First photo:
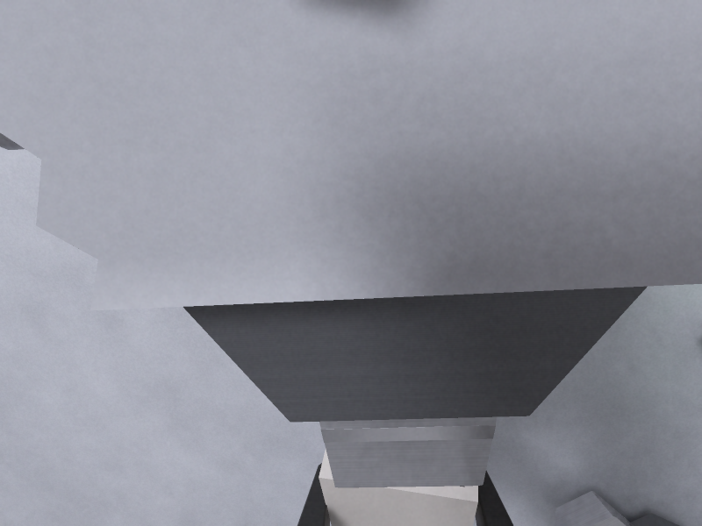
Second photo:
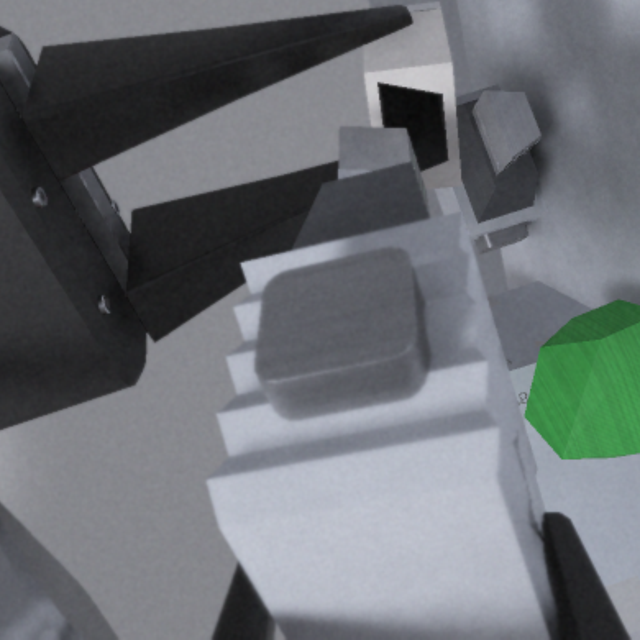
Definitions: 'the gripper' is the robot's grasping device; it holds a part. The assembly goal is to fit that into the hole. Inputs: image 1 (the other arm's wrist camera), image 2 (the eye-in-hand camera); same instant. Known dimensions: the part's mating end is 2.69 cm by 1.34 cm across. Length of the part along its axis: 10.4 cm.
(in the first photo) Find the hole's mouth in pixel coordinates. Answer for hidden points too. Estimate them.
[401, 446]

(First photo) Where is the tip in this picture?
[406, 453]

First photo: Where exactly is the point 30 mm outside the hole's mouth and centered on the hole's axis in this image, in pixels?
[399, 361]

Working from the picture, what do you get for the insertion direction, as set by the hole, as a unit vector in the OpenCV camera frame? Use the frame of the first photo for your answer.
[0.08, 0.75, 0.66]

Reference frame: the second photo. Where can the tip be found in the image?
[386, 166]

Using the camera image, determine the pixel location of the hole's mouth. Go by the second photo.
[414, 131]

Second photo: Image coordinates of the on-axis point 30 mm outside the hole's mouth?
[424, 211]

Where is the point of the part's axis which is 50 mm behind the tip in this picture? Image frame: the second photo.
[396, 327]

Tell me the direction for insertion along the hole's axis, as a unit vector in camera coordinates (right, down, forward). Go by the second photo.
[0.05, -0.54, 0.84]

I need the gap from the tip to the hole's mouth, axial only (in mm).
10.2 mm

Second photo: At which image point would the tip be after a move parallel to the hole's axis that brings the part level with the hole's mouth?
[385, 141]

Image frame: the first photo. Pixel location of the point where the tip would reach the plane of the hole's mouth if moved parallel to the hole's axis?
[406, 478]

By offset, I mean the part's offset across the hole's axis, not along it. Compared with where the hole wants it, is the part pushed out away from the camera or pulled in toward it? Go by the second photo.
Pushed out

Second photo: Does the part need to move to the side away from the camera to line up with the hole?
No

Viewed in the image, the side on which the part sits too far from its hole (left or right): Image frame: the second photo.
Left

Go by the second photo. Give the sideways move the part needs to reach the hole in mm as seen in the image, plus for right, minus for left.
+6.8 mm

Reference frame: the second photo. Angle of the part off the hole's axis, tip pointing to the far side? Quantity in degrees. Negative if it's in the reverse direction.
0

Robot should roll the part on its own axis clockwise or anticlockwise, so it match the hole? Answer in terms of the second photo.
clockwise

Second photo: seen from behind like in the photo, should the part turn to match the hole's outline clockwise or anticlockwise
clockwise

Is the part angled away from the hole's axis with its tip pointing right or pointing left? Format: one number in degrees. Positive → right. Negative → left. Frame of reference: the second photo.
0
